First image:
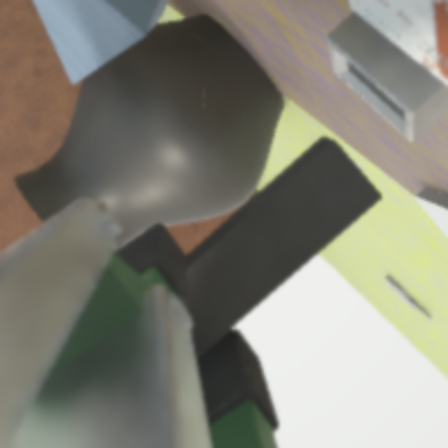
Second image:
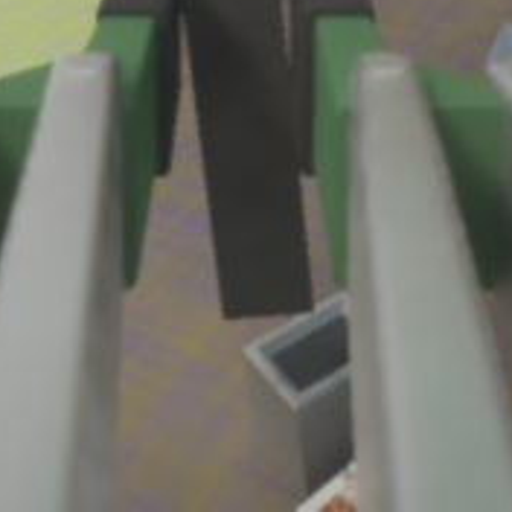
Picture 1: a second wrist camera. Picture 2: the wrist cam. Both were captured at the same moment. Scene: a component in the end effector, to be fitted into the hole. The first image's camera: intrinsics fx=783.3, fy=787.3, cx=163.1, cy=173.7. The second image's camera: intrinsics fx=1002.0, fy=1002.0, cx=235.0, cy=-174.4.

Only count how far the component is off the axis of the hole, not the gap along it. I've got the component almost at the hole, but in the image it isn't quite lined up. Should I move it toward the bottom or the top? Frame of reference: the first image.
top

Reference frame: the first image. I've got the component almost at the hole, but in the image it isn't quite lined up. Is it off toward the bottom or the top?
bottom

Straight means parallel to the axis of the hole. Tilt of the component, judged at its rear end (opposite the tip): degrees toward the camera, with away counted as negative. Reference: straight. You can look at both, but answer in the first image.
-2.5°

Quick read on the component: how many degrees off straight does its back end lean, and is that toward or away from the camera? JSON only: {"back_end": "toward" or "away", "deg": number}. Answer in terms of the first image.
{"back_end": "away", "deg": 2.5}

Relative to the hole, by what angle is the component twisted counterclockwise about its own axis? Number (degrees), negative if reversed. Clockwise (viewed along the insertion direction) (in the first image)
-32.6

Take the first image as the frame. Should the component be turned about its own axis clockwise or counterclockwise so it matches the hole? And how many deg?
Counterclockwise, 32.6°

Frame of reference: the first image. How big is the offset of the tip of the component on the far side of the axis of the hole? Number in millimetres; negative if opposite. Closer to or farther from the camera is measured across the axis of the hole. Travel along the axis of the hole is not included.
-0.6
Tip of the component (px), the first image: [353, 164]
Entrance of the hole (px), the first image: [368, 91]
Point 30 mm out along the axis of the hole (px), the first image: [249, 199]
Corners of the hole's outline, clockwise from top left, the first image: [338, 55], [398, 108], [398, 126], [342, 75]
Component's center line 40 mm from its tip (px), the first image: [191, 306]
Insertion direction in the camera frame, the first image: [0.74, -0.67, -0.02]
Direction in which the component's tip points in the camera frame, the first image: [0.75, -0.66, -0.06]
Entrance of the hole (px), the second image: [322, 343]
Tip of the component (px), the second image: [268, 301]
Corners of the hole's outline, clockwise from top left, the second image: [268, 349], [342, 306], [376, 337], [300, 384]
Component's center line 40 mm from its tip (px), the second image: [240, 67]
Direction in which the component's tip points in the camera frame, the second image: [0.11, 0.97, 0.22]
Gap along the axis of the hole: 11.5 mm
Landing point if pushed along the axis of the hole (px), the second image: [276, 360]
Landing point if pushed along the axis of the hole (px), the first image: [400, 122]

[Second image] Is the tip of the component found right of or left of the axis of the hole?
Left

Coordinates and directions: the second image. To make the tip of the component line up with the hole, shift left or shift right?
Right
